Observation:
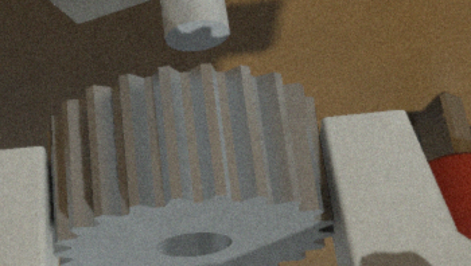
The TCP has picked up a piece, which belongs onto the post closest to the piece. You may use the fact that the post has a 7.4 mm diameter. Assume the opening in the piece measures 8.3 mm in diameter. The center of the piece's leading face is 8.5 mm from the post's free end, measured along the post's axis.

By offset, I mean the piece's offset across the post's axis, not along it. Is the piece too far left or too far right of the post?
left
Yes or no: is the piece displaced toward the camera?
No
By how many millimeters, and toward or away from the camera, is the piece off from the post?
4 mm away from the camera.
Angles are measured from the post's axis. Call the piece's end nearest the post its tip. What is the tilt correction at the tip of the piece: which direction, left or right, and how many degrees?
Left, 1.5°
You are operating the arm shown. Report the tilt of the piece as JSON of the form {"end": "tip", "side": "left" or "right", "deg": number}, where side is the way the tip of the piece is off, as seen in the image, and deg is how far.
{"end": "tip", "side": "right", "deg": 1.5}
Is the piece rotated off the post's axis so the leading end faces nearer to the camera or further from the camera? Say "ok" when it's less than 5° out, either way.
ok
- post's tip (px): (197, 36)
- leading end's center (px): (180, 123)
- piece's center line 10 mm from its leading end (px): (189, 207)
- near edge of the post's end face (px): (195, 20)
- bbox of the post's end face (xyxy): [165, 20, 229, 51]
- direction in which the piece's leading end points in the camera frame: [-0.06, -0.87, 0.49]
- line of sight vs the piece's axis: 66.8°
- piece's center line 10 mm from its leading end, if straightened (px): (192, 206)
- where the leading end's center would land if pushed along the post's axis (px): (171, 57)
